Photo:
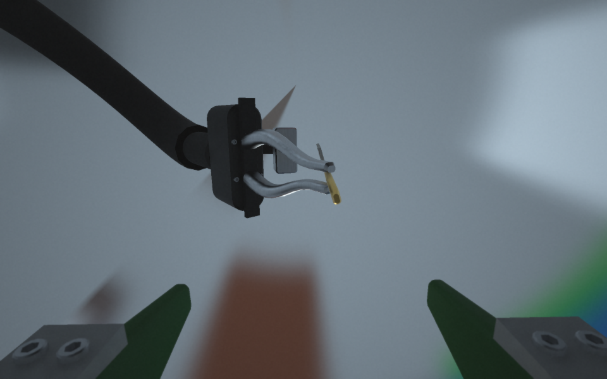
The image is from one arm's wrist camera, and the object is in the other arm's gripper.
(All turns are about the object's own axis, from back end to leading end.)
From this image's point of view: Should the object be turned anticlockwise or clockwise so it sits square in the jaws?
Clockwise
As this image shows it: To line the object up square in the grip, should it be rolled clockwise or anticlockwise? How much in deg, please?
Clockwise, 16.2°
